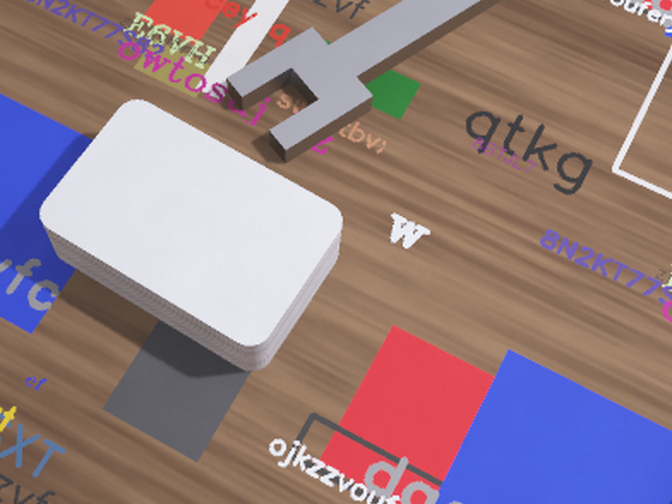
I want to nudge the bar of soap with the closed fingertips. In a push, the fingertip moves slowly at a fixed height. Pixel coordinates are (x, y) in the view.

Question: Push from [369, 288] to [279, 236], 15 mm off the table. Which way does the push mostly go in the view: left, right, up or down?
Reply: left

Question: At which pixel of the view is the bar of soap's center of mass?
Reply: [193, 233]

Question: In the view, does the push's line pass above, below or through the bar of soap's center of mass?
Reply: Above it

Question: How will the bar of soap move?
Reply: It slides, and turns counterclockwise by about 10° (seen from above).
